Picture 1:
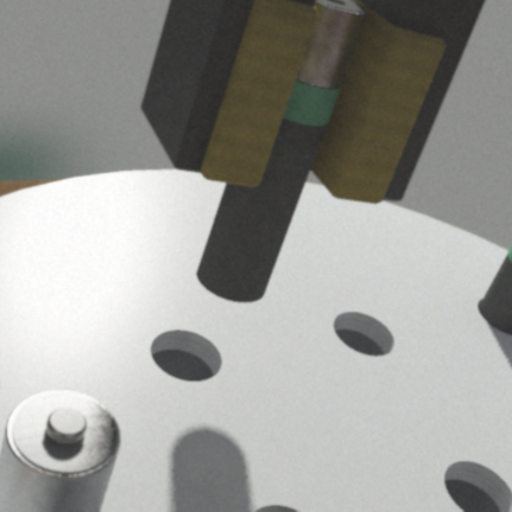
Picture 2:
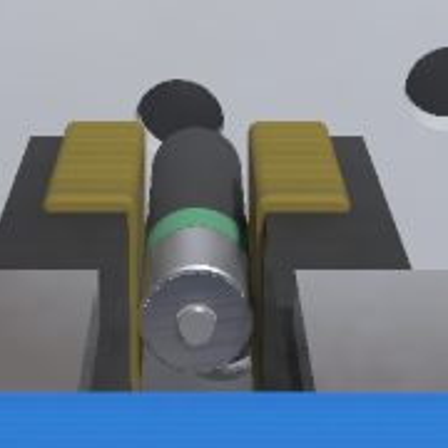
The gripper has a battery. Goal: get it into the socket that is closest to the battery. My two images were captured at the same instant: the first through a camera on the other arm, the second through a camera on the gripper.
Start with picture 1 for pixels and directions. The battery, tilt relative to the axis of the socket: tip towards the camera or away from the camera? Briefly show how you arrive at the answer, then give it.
Tip at (230, 284)
30 mm back along its center line: (295, 97)
If it were straight, that would be at (292, 108)
The difference has a component of 13.3 px away from the camera
At about 3.14 px/mm, that's 13.3 / 3.14 = 4.2 mm
Its rear end leans asin(4.2 / 30) = 8° that way, so its tip points towards the camera
Final answer: towards
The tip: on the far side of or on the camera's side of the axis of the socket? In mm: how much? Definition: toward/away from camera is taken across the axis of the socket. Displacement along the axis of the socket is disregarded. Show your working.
Picture 1: tip at (230, 284), socket at (186, 354)
Picture 2: tip at (196, 169), socket at (179, 120)
Let g be the gap along the axis, d the offset away from picture 1's camera, and s the offset to the right in picture 1
s ≈ 2.7 mm
In picture 1 it looks 11.6 mm out along the axis: 0.75 g + 0.66 d - 0.01 s = 11.6
In picture 2 it looks 5.3 mm out along the axis: 0.4 g - 0.87 d + 0.27 s = 5.3
Solving: g = 14.3 mm, d = 1.3 mm
Final answer: far side, 1.3 mm
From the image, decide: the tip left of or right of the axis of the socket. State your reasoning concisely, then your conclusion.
Tip at (230, 284), socket at (186, 354)
Gap along the axis ≈ 14.2 mm
Pushed straight in, it lands at (205, 354)
Its miss has a component of 17.5 px right
Scale that way ≈ 6.52 px/mm
Offset = 17.5 / 6.52 = 2.7 mm
Final answer: right
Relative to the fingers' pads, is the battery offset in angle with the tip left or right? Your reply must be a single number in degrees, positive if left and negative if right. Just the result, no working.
0
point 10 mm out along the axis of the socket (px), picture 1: (203, 305)
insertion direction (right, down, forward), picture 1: [-0.30, 0.81, 0.51]
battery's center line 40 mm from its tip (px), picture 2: (196, 303)
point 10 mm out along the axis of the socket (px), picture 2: (173, 153)
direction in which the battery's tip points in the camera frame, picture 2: [0.00, -0.32, 0.95]
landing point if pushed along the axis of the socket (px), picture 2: (203, 121)
